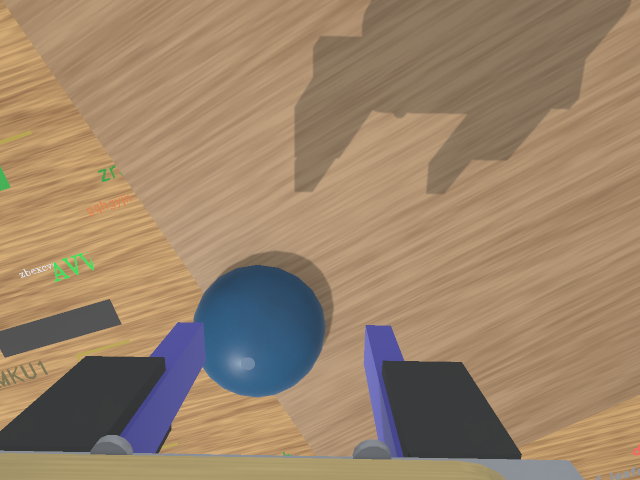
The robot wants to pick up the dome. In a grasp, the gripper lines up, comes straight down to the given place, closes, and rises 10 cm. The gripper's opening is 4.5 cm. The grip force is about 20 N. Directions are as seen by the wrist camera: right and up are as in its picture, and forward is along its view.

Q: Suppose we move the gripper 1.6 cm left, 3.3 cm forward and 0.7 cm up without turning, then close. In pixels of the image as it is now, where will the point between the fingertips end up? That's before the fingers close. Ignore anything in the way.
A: [250, 297]

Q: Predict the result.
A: The fingers miss it, and close on air.
